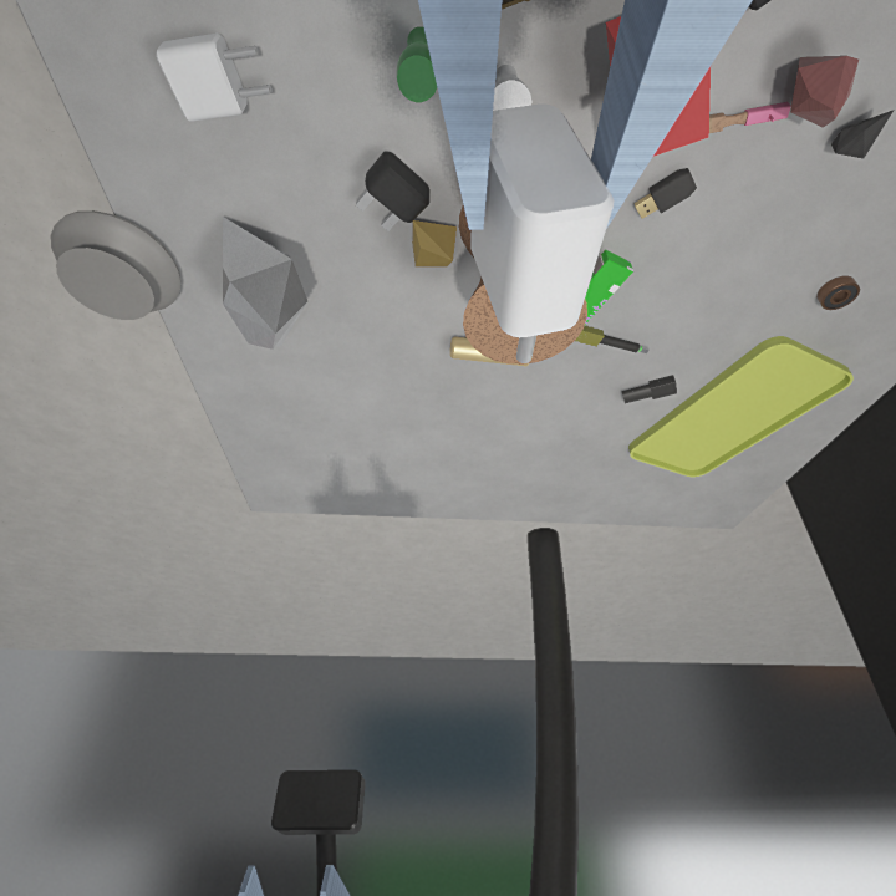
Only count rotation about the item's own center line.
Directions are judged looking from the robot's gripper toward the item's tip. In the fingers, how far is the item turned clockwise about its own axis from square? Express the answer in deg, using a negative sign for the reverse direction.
-13
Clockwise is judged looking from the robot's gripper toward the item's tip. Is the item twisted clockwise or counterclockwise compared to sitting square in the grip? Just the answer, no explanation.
counterclockwise
